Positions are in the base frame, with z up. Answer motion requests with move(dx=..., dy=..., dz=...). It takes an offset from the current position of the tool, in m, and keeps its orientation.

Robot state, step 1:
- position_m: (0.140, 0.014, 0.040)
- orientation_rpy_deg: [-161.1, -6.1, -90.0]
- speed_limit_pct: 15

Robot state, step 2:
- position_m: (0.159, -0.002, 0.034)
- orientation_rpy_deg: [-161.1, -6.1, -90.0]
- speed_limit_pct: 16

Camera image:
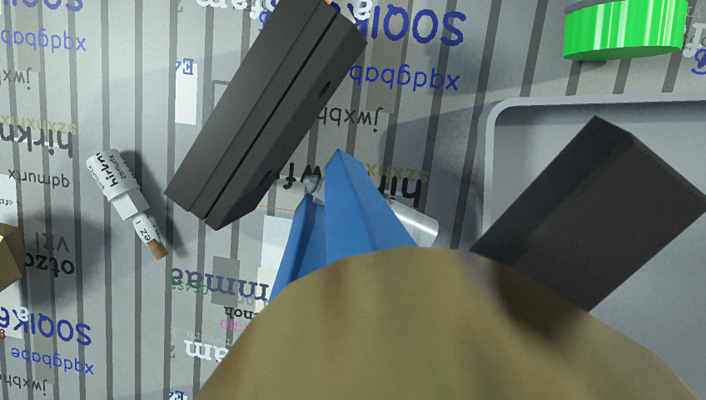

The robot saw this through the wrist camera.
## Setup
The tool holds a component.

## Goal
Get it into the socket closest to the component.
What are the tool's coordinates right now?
(0.159, -0.002, 0.034)

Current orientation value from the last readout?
[-161.1, -6.1, -90.0]
